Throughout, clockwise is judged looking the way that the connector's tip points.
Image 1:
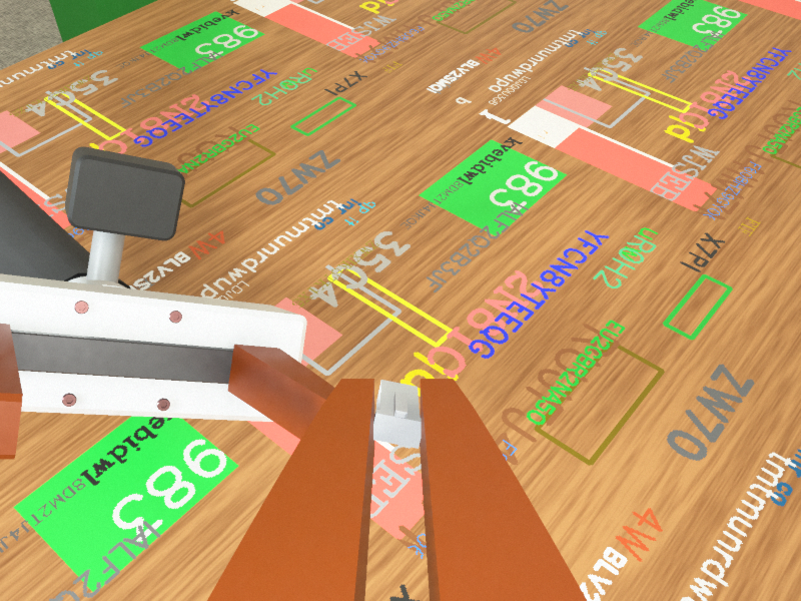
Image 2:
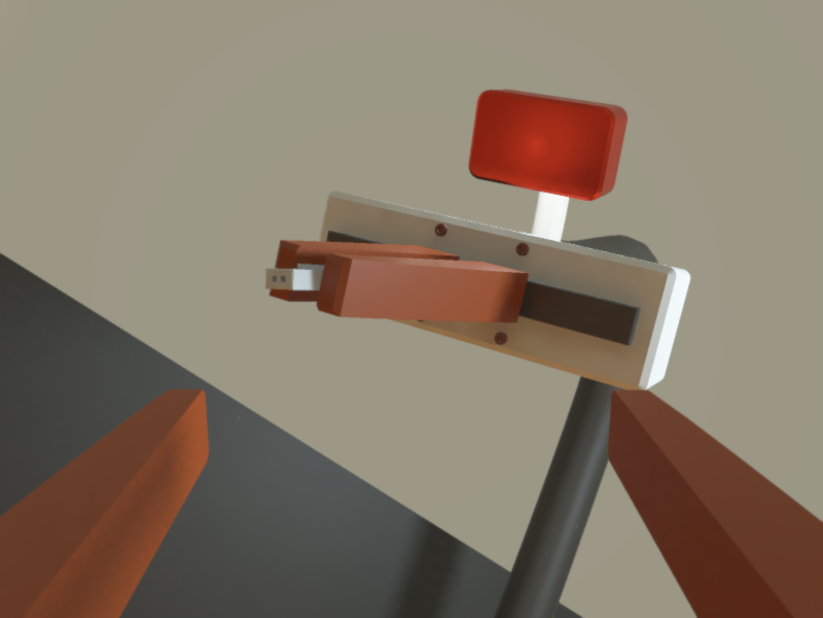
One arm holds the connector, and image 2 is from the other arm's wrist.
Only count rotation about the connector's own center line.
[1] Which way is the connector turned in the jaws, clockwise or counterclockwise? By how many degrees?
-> Clockwise, 12 degrees
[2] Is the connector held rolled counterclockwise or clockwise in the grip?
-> Clockwise
